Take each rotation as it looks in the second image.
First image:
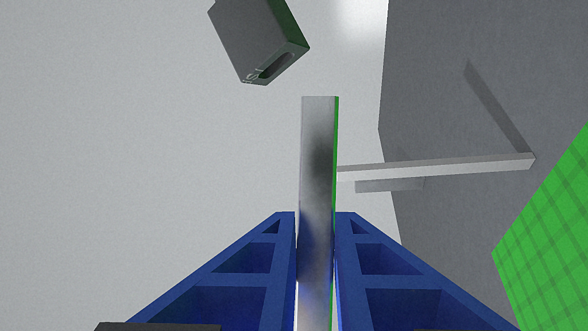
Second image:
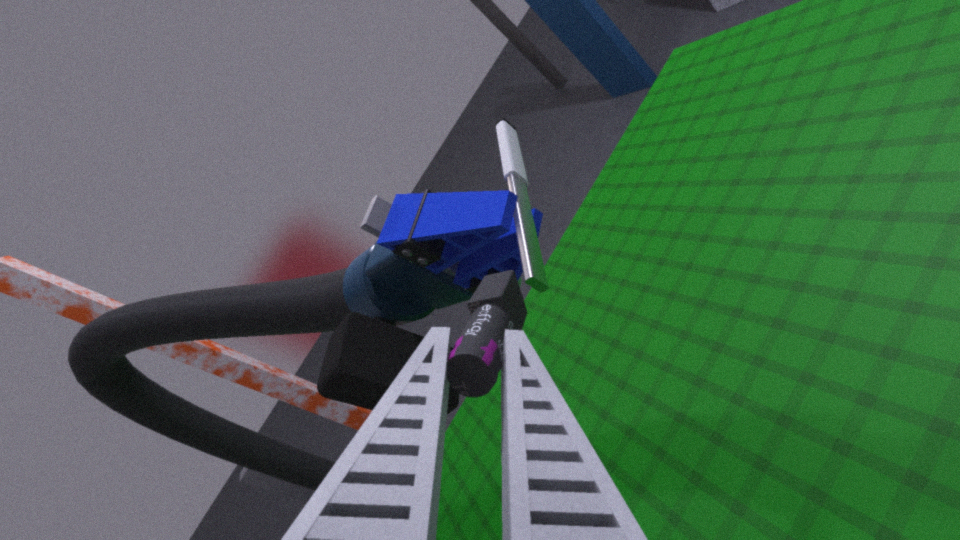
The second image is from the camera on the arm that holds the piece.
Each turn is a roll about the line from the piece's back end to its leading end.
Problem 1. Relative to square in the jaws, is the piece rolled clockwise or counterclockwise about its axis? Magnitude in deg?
21 degrees counterclockwise
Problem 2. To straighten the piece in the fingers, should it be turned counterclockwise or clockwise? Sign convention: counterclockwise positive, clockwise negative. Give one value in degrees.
-21
